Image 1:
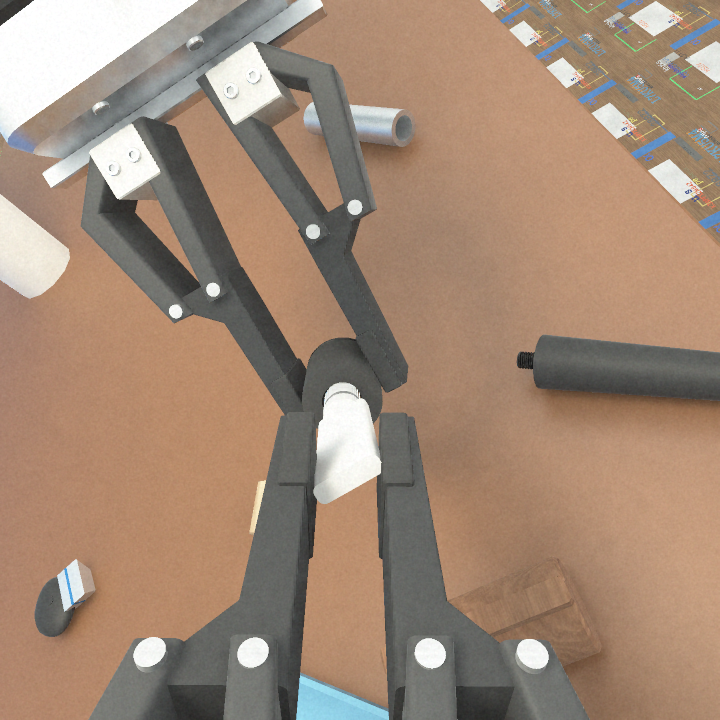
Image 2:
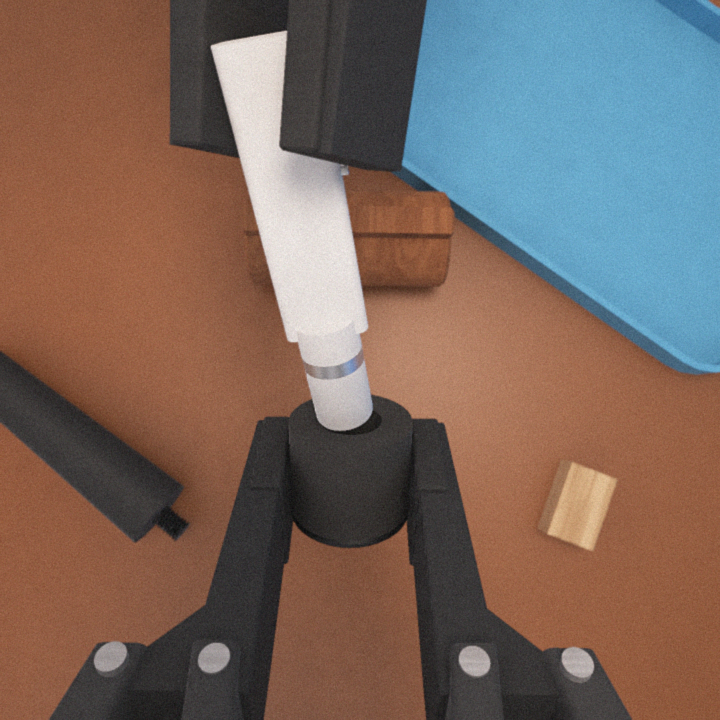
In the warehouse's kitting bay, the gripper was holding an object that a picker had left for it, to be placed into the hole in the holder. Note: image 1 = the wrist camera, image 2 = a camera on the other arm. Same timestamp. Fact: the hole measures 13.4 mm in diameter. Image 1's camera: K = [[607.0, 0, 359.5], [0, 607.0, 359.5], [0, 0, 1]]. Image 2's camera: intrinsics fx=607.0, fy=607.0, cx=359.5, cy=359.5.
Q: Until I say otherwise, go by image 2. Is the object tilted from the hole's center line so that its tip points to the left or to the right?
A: right

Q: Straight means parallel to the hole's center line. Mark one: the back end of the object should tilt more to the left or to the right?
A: right

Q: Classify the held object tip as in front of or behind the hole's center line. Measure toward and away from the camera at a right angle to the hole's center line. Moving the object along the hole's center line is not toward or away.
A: in front

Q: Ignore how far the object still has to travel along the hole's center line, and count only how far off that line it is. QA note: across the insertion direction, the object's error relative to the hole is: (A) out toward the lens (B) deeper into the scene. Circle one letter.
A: A

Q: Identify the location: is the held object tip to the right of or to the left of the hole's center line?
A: left

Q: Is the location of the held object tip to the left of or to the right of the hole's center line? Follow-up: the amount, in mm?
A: left, 1 mm

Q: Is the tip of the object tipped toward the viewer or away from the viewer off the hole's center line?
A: away
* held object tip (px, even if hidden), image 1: (342, 400)
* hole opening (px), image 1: (342, 401)
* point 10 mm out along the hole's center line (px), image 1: (341, 417)
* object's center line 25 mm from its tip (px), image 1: (344, 420)
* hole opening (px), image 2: (350, 419)
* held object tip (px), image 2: (345, 412)
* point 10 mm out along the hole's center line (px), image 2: (351, 376)
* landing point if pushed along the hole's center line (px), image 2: (345, 423)
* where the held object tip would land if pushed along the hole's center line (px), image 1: (342, 396)

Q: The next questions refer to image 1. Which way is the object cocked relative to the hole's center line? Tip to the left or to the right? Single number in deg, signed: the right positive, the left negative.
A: -2
